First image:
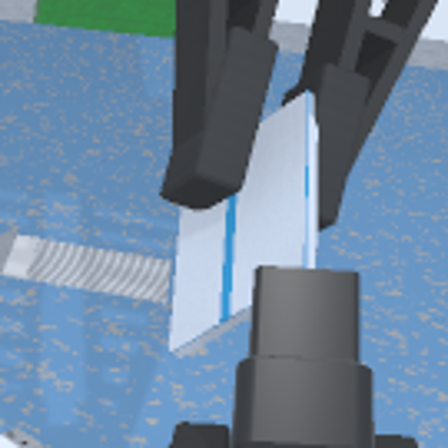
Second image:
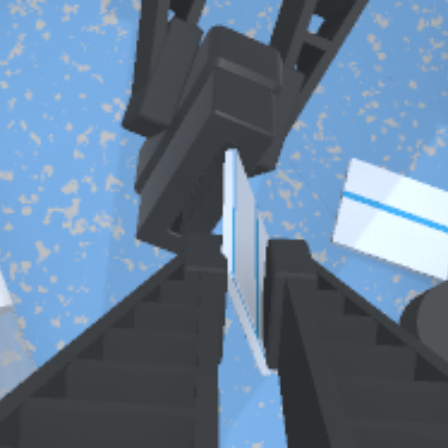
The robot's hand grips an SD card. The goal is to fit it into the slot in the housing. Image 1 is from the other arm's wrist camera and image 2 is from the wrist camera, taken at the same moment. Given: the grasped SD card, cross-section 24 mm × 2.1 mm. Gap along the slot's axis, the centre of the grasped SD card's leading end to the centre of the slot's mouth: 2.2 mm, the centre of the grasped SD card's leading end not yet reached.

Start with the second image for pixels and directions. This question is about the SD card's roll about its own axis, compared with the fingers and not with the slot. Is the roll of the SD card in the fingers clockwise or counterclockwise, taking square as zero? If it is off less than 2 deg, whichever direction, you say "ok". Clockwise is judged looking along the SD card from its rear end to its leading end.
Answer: Counterclockwise
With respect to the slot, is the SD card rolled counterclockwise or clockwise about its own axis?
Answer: Counterclockwise
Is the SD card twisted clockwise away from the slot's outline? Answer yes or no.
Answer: No
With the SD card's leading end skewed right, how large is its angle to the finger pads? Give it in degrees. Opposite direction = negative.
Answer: 0
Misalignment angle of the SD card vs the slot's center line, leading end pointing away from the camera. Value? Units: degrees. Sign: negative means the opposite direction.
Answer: 0
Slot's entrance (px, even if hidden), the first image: (297, 354)
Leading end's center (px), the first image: (239, 317)
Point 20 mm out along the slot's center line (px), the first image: (301, 236)
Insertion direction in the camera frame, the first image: [-0.06, 0.82, -0.58]
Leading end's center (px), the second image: (248, 198)
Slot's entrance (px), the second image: (202, 190)
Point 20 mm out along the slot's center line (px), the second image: (198, 265)
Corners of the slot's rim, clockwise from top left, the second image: (226, 141), (238, 146), (180, 236), (168, 231)
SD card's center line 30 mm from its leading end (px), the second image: (248, 319)
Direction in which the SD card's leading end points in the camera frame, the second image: [0.03, -0.63, 0.77]
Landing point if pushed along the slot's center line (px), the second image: (248, 190)
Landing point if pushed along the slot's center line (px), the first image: (238, 331)
